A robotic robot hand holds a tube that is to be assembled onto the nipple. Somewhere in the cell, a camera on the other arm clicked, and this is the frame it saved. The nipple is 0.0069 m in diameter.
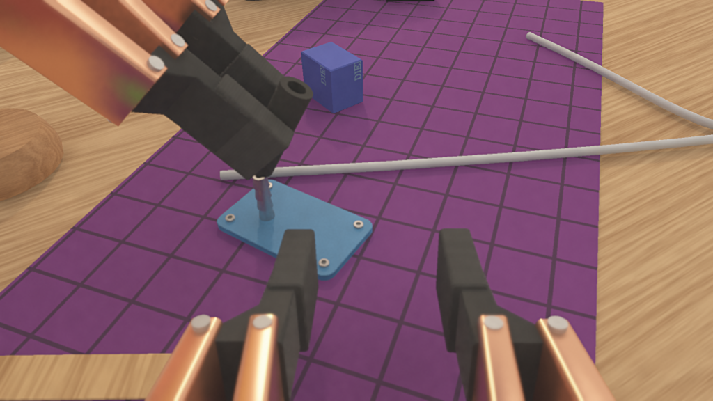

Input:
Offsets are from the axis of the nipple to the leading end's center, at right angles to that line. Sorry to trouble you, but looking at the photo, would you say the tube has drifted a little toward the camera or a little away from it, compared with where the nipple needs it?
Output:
toward
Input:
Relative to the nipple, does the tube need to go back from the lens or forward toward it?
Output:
Back from the lens, 1.4 mm.
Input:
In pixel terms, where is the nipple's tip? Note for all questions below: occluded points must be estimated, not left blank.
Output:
[259, 175]
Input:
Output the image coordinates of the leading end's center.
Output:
[257, 166]
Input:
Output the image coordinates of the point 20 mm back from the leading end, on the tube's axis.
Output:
[276, 128]
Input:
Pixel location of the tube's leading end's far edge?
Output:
[256, 156]
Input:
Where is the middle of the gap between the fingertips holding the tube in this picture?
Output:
[279, 138]
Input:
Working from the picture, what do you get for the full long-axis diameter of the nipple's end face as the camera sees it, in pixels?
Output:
13 px
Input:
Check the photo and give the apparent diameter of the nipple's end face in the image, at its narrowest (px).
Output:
8 px
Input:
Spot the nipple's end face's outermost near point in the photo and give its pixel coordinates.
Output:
[260, 179]
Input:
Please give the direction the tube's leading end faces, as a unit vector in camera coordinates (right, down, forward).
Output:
[-0.46, 0.68, 0.57]
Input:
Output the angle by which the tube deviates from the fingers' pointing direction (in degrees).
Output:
72.2°
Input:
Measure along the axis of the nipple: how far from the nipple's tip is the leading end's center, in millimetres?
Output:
5.6 mm
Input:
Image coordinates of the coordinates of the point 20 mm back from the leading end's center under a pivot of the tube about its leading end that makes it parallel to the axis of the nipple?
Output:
[249, 123]
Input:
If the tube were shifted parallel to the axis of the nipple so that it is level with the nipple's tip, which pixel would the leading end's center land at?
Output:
[259, 177]
